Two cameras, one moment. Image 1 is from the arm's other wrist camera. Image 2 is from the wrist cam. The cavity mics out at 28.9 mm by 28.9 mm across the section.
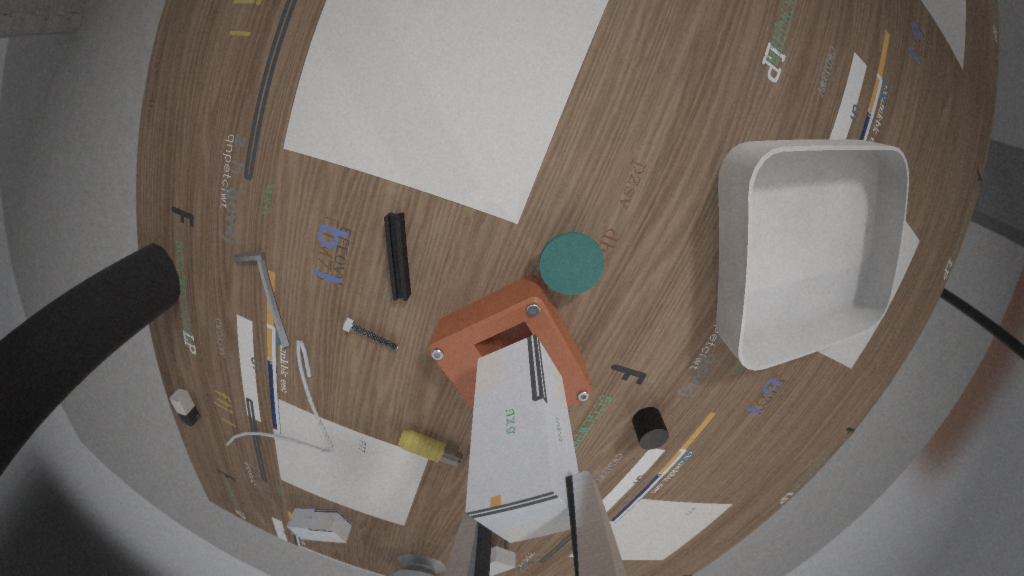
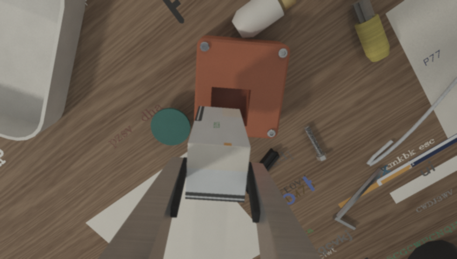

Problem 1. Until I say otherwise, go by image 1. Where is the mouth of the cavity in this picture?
(512, 354)
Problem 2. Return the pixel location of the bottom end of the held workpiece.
(520, 367)
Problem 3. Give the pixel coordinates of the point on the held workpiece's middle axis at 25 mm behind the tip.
(523, 410)
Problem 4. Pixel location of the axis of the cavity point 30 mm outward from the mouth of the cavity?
(511, 393)
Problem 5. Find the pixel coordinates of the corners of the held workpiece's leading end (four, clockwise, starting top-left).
(478, 358), (535, 333), (561, 376), (508, 397)
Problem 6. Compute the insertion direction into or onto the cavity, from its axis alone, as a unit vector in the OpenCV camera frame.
[0.02, -0.41, 0.91]
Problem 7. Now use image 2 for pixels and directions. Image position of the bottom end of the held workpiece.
(217, 126)
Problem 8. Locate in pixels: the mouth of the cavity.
(229, 107)
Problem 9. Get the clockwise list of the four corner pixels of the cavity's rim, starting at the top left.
(211, 86), (250, 89), (246, 126), (209, 123)
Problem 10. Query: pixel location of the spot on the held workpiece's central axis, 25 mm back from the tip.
(217, 139)
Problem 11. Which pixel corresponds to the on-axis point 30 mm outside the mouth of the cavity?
(230, 120)
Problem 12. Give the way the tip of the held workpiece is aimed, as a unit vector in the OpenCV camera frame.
[-0.03, -0.29, 0.96]
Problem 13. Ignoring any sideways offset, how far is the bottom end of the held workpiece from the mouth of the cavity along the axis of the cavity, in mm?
25 mm
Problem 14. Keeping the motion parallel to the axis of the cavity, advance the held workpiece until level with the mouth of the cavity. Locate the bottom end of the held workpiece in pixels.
(218, 115)
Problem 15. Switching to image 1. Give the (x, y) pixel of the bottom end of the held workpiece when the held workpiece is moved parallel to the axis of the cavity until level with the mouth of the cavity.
(520, 338)
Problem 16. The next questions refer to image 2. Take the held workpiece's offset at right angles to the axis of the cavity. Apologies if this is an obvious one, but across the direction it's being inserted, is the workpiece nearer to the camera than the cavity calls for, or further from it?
further
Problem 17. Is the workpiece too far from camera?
Yes
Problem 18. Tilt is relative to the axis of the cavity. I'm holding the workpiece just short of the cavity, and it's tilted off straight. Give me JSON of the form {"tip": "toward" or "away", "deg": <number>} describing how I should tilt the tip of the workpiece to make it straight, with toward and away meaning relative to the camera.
{"tip": "toward", "deg": 5}
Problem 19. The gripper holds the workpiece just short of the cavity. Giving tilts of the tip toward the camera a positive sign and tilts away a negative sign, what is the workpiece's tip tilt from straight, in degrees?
-5°
